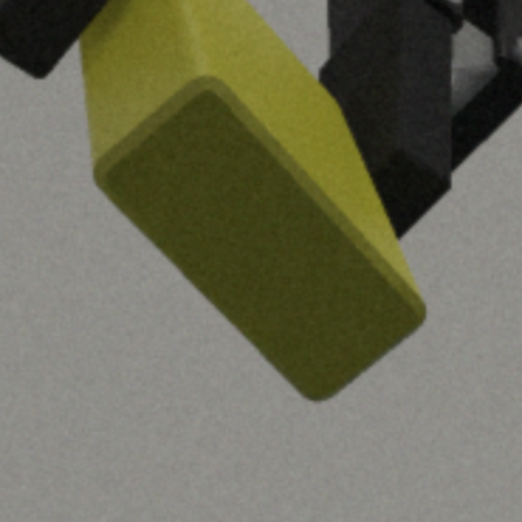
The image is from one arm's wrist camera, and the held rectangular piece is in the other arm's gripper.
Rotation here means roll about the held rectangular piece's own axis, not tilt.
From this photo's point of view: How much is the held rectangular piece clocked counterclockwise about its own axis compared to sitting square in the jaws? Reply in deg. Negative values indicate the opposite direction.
-14
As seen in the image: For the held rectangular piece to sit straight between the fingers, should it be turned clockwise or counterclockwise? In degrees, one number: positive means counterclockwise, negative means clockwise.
14
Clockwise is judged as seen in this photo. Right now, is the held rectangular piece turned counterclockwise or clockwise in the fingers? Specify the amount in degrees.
Clockwise, 14 deg
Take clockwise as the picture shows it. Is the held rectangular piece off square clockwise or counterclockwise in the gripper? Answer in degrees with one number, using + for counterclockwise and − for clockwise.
-14
